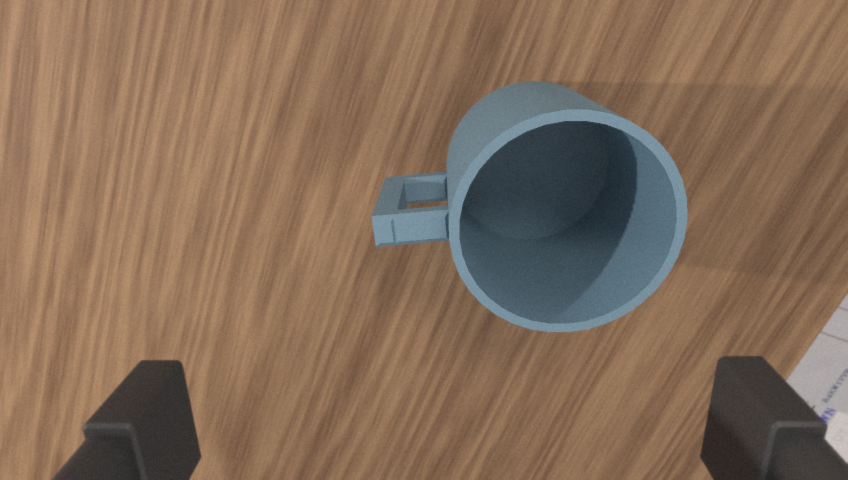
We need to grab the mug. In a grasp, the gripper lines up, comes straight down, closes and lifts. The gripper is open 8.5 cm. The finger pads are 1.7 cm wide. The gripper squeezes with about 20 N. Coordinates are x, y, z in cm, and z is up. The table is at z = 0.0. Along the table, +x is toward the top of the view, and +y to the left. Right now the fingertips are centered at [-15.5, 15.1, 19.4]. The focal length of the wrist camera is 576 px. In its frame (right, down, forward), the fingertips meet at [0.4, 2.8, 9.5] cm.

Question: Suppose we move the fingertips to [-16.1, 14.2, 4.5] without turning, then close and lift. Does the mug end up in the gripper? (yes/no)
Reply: yes
